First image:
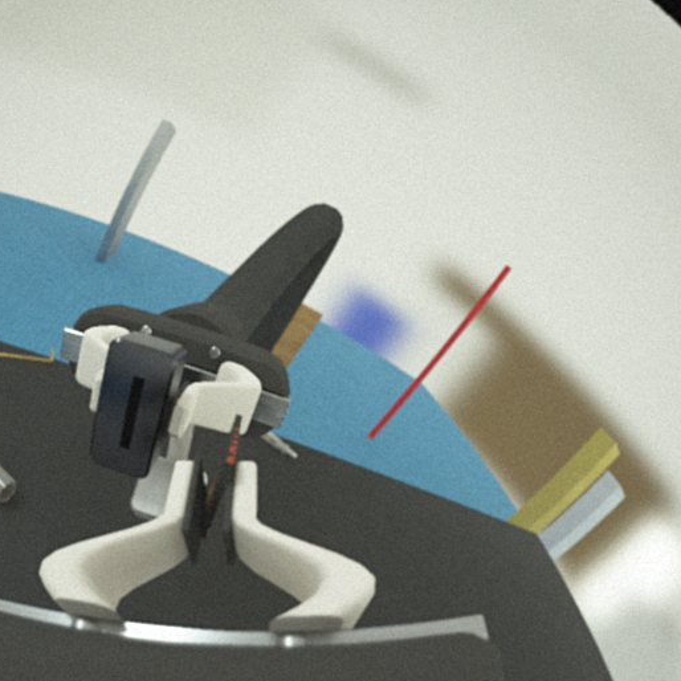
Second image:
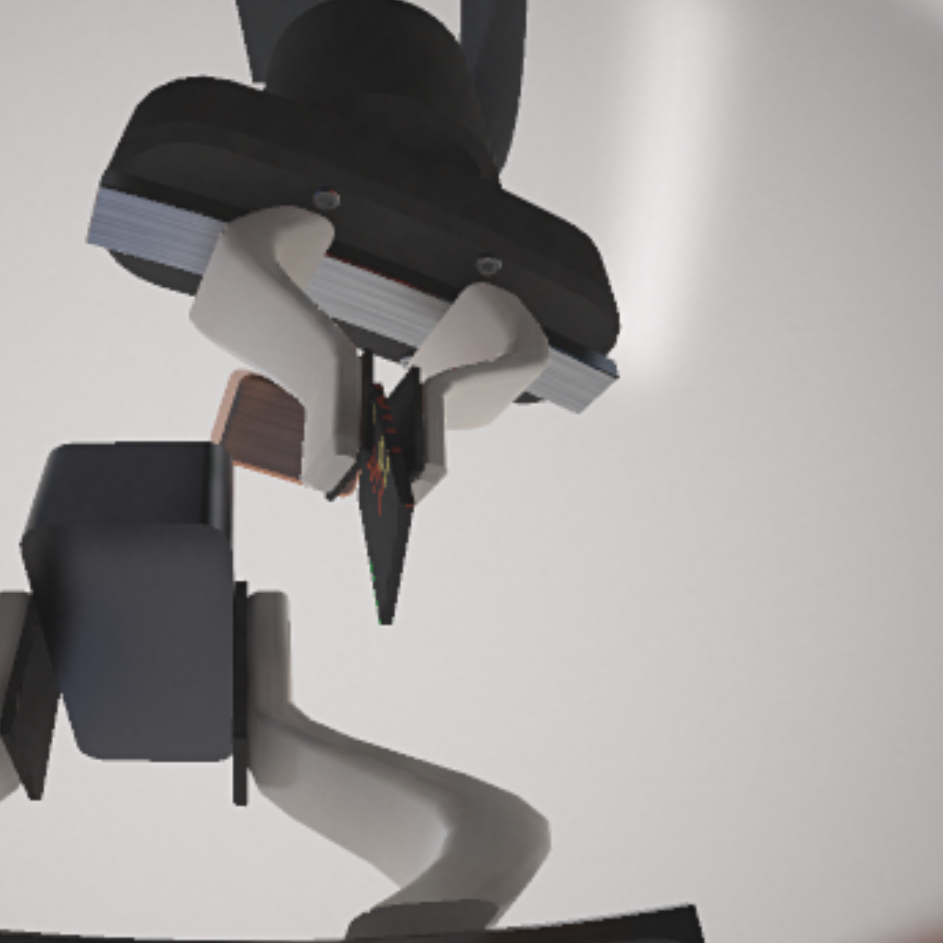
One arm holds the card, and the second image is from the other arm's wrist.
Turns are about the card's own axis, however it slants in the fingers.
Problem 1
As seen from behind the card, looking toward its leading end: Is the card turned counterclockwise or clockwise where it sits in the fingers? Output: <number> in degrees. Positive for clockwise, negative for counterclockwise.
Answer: 20

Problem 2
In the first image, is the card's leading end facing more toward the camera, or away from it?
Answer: away

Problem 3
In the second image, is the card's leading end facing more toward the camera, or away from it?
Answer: toward
